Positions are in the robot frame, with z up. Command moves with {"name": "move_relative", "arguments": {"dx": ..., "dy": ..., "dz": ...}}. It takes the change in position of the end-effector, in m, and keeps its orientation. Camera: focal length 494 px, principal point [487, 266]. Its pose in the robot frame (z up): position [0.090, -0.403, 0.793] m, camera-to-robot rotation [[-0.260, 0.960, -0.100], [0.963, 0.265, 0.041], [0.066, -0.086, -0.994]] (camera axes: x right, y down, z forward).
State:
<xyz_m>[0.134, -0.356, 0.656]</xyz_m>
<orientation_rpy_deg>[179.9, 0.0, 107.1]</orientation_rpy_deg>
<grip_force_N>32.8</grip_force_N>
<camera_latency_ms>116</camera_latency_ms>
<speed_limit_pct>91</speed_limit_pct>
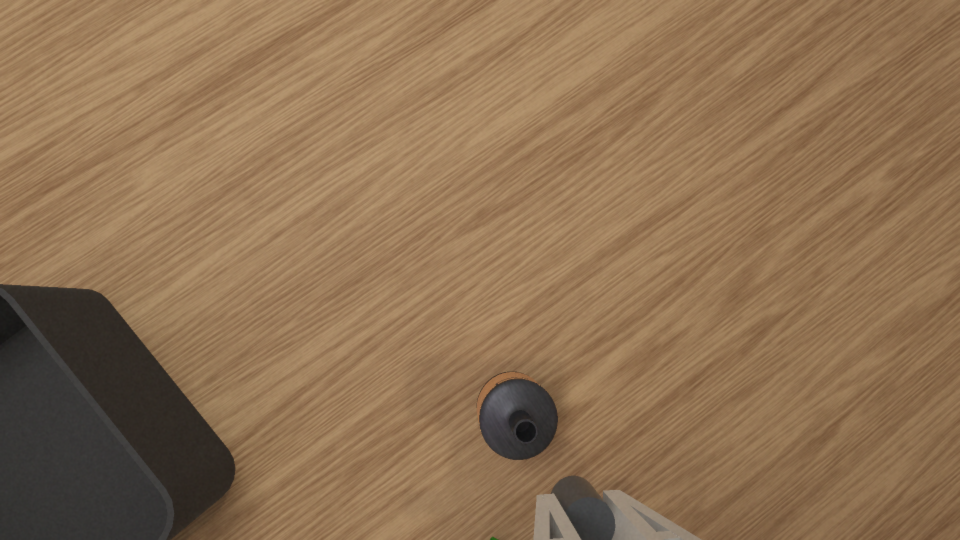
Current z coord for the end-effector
0.656 m

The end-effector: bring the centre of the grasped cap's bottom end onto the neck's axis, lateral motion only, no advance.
{"name": "move_relative", "arguments": {"dx": -0.002, "dy": -0.005, "dz": 0.000}}

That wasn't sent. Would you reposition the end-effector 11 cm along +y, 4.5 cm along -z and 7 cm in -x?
{"name": "move_relative", "arguments": {"dx": -0.070, "dy": 0.110, "dz": -0.045}}
